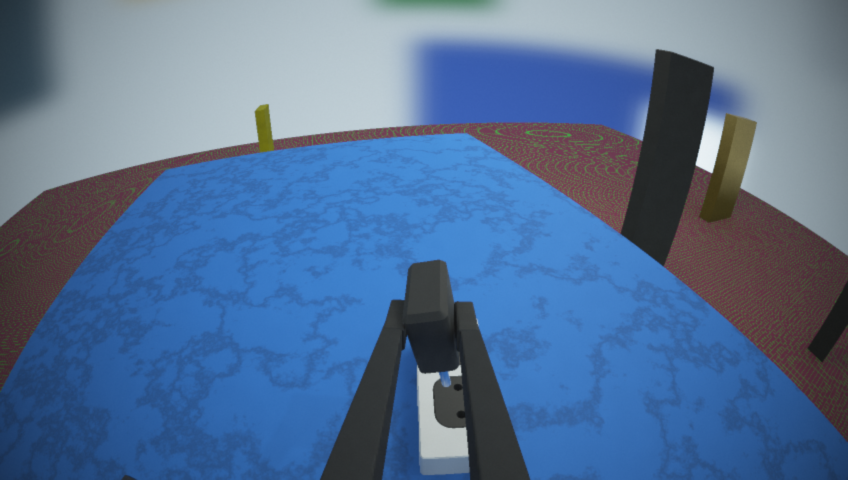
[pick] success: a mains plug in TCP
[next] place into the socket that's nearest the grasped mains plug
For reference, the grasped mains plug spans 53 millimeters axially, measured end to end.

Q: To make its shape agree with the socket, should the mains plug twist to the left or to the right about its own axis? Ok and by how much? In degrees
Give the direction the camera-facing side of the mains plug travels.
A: right, 4°

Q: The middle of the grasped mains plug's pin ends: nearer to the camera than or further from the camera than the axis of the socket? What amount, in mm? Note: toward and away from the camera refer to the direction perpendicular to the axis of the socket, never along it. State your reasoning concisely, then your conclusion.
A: Lower end at (446, 368), socket at (459, 400)
Gap along the axis ≈ 32.1 mm
Pushed straight in, it lands at (443, 404)
Its miss has a component of 5.5 px nearer to the camera
Scale that way ≈ 1.45 px/mm
Offset = 5.5 / 1.45 = 3.8 mm
Final answer: nearer, 3.8 mm

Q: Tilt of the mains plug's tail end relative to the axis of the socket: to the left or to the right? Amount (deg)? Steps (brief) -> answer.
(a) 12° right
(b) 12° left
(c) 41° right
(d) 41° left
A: Lower end at (446, 368)
50 mm back along its center line: (426, 291)
If it were straight, that would be at (452, 288)
The difference has a component of 25.4 px to the left
At about 2.5 px/mm, that's 25.4 / 2.5 = 10.2 mm
Its tail end leans asin(10.2 / 50) = 12° that way, so its lower end points to the right
Final answer: b

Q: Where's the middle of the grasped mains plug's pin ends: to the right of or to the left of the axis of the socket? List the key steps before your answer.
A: Lower end at (446, 368), socket at (459, 400)
Gap along the axis ≈ 32.1 mm
Pushed straight in, it lands at (443, 404)
Its miss has a component of 15.5 px to the left
Scale that way ≈ 1.81 px/mm
Offset = 15.5 / 1.81 = 8.6 mm
Final answer: left
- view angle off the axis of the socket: 35°
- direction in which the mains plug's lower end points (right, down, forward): [0.20, 0.84, 0.50]
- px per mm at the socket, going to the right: 1.8
